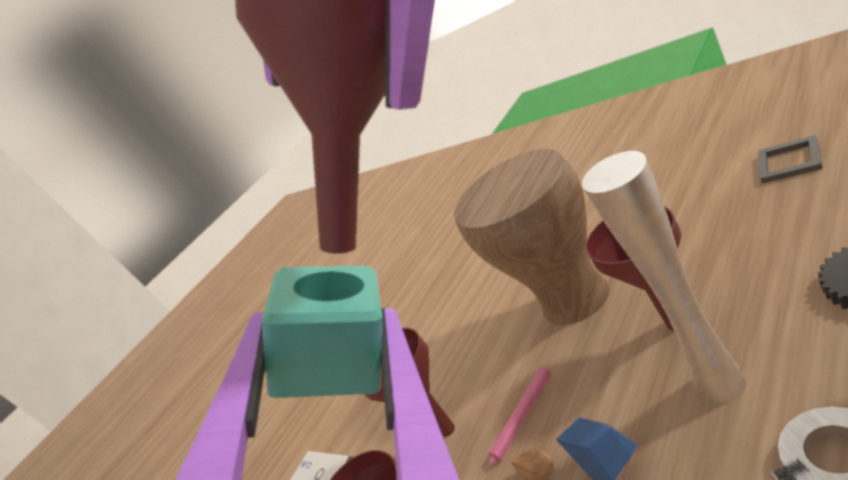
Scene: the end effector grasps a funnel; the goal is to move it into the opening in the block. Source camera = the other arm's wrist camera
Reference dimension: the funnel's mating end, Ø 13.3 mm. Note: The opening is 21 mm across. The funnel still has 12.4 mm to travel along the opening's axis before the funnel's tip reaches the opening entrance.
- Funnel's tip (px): (337, 247)
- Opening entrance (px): (329, 285)
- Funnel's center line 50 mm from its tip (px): (335, 68)
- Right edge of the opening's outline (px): (364, 284)
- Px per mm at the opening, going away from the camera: 1.4
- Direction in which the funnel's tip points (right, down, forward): [-0.04, 0.93, 0.35]
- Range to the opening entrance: 17.6 cm
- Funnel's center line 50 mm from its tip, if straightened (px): (335, 68)
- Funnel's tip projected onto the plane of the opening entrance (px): (338, 285)
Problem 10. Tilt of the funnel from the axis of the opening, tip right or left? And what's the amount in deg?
0°
